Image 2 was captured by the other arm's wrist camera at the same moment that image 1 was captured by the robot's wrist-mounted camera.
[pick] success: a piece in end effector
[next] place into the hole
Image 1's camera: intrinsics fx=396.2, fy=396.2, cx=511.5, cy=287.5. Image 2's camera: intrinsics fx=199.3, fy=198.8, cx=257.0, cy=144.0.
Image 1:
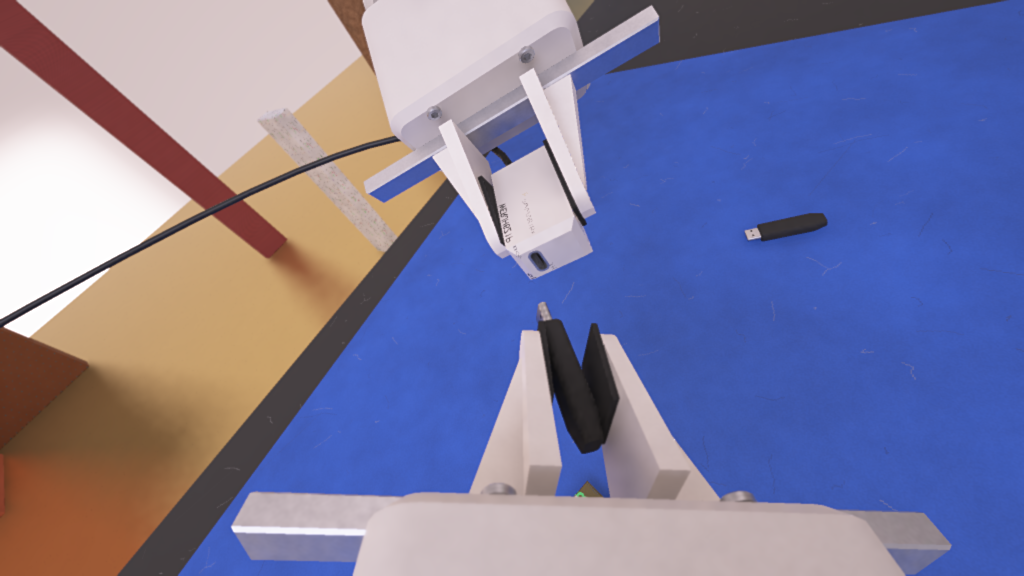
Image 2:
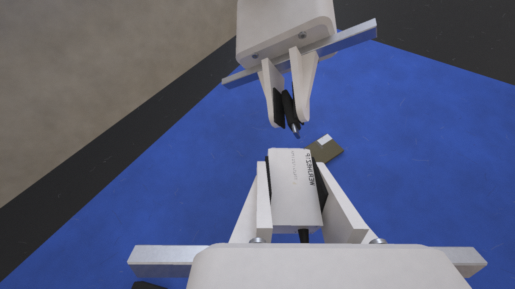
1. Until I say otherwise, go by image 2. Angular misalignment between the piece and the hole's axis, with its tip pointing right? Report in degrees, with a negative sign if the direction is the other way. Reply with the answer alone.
6
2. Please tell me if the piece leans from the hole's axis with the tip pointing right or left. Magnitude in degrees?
Right, 6°
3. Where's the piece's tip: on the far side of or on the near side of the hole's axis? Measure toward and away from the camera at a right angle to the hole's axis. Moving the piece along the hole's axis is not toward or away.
Far side
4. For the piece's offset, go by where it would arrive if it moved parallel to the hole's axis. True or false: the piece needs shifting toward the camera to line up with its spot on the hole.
True
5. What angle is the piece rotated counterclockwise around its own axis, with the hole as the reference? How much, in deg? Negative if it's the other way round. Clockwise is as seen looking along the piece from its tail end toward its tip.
-31
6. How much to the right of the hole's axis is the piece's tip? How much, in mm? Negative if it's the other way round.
3.1
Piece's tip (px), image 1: (540, 310)
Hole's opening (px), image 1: (539, 261)
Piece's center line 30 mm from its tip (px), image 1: (578, 409)
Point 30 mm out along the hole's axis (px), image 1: (562, 347)
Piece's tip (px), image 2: (297, 135)
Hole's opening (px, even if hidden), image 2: (293, 154)
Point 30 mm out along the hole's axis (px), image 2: (289, 114)
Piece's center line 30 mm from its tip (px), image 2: (287, 101)
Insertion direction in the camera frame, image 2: [0.00, 0.82, -0.57]
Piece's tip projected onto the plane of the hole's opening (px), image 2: (300, 156)
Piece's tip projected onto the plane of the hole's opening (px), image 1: (531, 271)
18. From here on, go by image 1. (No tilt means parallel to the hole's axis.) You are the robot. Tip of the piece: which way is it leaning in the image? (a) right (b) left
b
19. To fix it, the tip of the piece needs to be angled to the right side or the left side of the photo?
It needs to be angled to the right side.
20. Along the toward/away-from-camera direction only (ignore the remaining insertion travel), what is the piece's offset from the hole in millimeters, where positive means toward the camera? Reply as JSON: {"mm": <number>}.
{"mm": -3.8}
